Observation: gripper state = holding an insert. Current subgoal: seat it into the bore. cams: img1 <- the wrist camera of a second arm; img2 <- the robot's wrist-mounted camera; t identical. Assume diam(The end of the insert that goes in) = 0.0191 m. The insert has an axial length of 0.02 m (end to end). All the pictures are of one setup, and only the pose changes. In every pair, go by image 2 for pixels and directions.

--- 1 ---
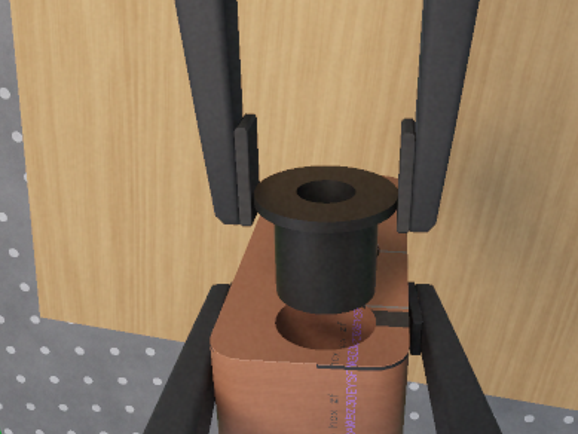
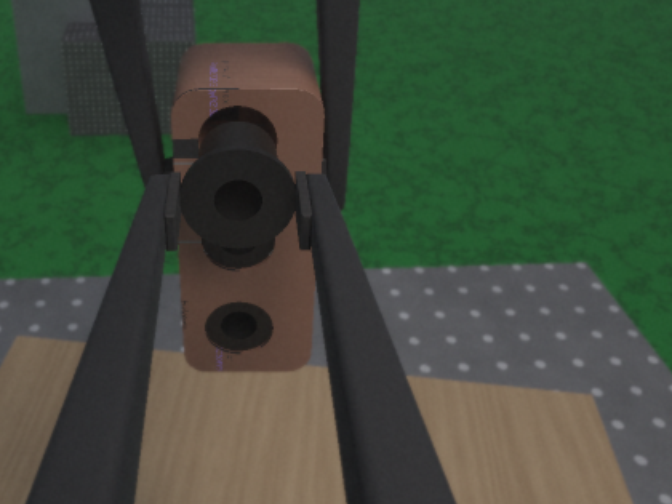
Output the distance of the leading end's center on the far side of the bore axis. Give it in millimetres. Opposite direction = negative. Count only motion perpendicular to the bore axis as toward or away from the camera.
0.0
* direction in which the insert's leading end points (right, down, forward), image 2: [0.00, -0.49, 0.87]

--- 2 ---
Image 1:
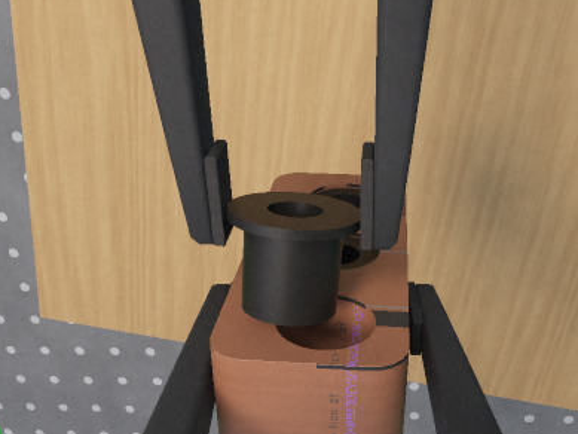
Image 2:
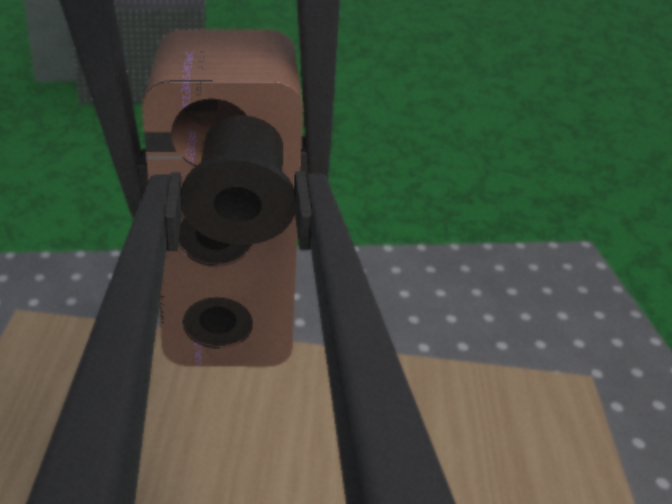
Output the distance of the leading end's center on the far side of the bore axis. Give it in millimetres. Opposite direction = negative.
1.8
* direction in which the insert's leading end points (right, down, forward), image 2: [0.07, -0.65, 0.76]

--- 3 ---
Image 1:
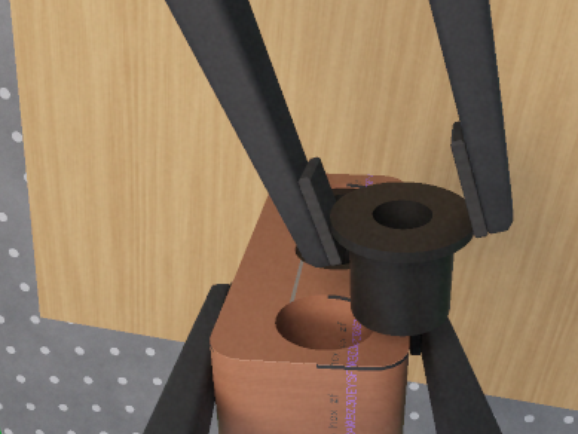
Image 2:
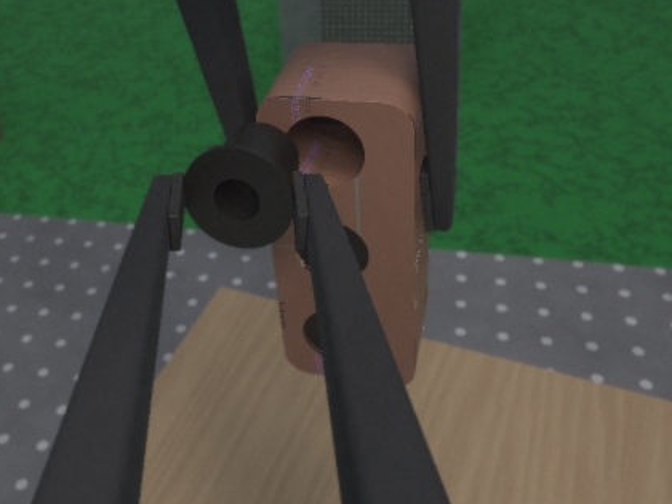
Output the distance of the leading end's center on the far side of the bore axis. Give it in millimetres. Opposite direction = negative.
6.3
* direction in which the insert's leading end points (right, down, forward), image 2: [0.29, -0.47, 0.83]
